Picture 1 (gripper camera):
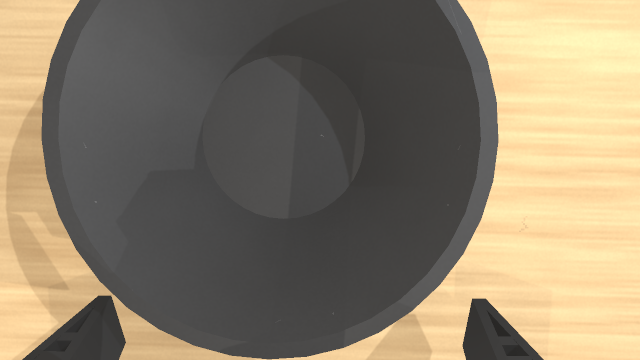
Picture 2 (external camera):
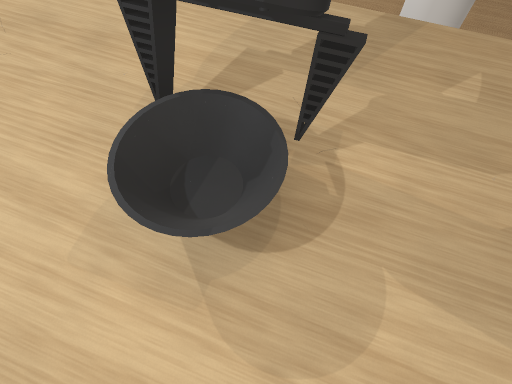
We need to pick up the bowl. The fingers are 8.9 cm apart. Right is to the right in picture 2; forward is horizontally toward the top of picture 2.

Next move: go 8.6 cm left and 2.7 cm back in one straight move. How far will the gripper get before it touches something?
About 1.6 cm
